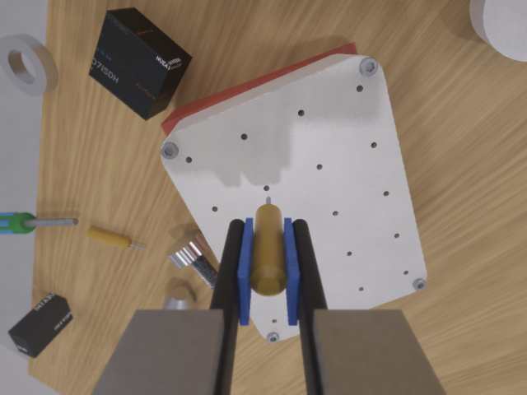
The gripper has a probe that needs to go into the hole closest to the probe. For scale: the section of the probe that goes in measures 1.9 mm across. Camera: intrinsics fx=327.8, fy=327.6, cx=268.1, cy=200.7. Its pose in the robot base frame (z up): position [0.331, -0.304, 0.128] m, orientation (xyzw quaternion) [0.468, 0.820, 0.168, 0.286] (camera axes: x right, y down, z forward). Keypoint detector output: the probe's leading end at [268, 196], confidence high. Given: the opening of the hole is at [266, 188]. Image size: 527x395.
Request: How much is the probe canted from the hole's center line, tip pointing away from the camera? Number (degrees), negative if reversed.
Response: 3
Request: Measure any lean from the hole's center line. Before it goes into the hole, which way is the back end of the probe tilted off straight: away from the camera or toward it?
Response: The back end is tilted 3° toward the camera.
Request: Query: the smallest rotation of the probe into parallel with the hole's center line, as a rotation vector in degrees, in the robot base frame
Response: [-6, -1, -2]
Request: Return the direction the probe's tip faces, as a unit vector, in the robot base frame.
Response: [0.31, -0.19, -0.93]
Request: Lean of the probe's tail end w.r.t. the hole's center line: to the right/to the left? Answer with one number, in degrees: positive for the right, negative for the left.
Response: -5
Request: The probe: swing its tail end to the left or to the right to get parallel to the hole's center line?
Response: right
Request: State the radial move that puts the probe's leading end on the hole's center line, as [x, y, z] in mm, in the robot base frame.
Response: [0.0, 0.0, 0.0]
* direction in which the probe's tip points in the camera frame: [0.00, -0.39, 0.92]
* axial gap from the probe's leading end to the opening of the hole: 8.3 mm
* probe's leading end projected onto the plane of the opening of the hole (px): [266, 188]
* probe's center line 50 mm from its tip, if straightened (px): [286, 274]
